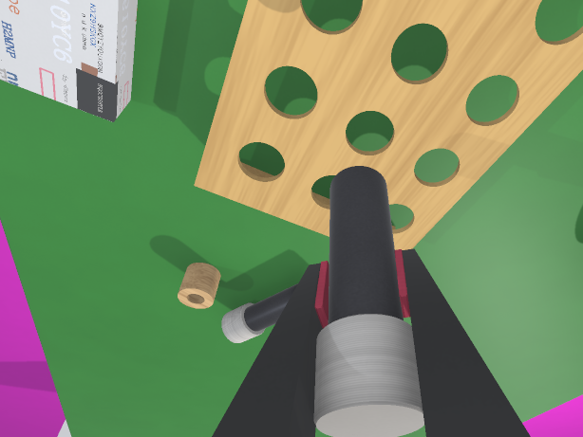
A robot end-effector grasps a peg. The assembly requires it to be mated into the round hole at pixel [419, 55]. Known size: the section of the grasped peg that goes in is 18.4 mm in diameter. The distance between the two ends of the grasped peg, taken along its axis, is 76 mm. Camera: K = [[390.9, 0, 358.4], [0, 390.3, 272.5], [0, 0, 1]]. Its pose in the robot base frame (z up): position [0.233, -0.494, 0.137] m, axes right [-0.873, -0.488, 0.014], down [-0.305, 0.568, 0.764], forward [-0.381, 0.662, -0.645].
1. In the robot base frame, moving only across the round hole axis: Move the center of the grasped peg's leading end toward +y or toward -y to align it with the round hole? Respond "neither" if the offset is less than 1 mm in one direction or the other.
-y
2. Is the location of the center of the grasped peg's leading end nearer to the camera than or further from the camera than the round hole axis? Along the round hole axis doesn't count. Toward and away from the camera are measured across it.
further
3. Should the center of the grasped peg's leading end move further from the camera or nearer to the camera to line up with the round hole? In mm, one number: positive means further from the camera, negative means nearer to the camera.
-21.6
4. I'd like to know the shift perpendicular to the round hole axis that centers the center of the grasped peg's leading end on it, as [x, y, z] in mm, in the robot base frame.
[-6.0, -32.9, 0.0]
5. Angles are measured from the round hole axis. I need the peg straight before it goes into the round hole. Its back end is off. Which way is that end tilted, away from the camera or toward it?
Away from the camera.
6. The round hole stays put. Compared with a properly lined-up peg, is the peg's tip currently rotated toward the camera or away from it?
The tip is rotated 2.0° toward the camera.
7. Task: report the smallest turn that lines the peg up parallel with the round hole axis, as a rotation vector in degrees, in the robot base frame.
[1, 2, 0]
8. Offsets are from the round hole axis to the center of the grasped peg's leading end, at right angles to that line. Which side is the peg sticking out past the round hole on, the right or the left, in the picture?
left
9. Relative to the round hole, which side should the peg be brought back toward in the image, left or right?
Right
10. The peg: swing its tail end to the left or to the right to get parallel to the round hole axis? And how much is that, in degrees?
left, 0.9°
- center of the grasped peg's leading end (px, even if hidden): x=358, y=186
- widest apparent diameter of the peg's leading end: 46 px
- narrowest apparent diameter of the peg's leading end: 37 px
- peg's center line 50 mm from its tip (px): x=365, y=316
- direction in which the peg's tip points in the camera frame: [-0.04, -0.78, 0.62]
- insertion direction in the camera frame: [-0.01, -0.76, 0.64]
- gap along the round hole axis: 37.2 mm
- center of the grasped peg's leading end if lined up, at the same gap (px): x=434, y=109
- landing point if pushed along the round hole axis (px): x=357, y=126
